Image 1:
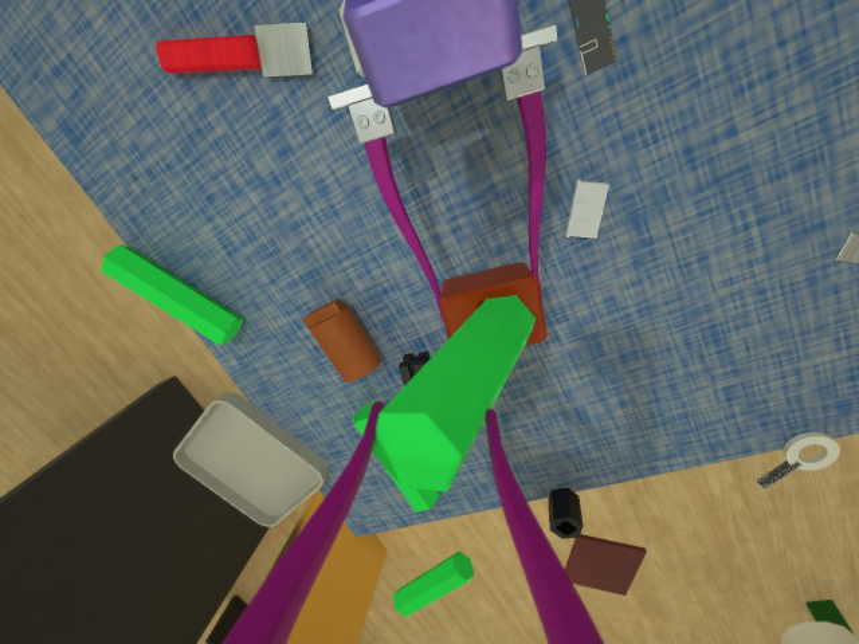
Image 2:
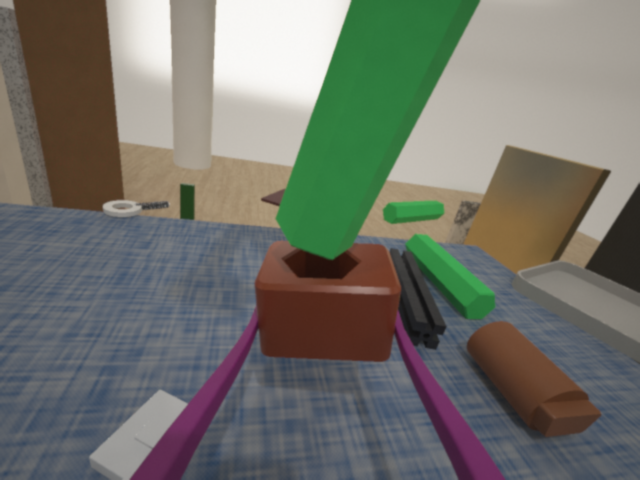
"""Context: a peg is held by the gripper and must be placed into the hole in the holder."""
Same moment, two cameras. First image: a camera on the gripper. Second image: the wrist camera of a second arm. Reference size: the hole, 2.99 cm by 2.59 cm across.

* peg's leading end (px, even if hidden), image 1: (506, 320)
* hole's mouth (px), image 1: (499, 321)
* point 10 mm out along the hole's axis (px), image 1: (501, 329)
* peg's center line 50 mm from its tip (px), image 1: (475, 365)
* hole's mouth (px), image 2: (321, 259)
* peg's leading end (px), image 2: (313, 235)
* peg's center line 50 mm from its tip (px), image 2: (374, 93)
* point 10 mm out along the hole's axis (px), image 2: (321, 236)
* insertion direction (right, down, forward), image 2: [-0.02, 0.89, 0.45]
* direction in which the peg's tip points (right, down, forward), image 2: [-0.36, 0.78, 0.51]
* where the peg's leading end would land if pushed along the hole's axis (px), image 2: (312, 265)
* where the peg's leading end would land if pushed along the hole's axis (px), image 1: (503, 311)
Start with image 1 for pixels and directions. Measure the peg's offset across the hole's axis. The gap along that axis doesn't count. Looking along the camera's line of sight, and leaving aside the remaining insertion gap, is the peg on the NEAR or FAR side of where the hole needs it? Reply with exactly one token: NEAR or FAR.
NEAR
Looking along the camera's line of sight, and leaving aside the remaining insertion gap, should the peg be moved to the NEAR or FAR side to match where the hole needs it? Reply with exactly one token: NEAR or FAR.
FAR
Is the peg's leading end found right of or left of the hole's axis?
right
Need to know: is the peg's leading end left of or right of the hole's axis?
right
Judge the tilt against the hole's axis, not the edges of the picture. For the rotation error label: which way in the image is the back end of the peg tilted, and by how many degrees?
Left, 20°
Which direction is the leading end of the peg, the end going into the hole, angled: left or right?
right
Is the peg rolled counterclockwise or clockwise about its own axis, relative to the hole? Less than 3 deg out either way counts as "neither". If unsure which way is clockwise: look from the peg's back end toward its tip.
neither
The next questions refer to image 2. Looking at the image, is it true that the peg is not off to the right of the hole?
Yes
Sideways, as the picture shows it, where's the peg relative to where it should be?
Too far left
